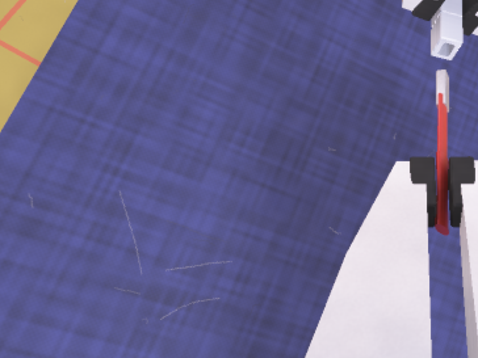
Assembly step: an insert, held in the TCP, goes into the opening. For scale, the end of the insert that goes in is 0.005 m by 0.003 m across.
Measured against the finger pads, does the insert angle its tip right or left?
Right
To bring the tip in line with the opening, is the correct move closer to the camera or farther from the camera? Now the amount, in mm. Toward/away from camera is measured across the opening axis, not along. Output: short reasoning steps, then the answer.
Tip at x=442, y=74, opening at x=446, y=49
Gap along the axis ≈ 7.4 mm
Pushed straight in, it lands at x=442, y=55
Its miss has a component of 5.3 px farther from the camera
Scale that way ≈ 2.15 px/mm
Offset = 5.3 / 2.15 = 2.5 mm
=> Closer, 2.5 mm
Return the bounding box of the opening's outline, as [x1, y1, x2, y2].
[437, 42, 455, 56]
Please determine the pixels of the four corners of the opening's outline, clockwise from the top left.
x=444, y=42, x=455, y=45, x=448, y=56, x=437, y=54
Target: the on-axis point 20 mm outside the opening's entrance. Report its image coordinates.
x=446, y=105
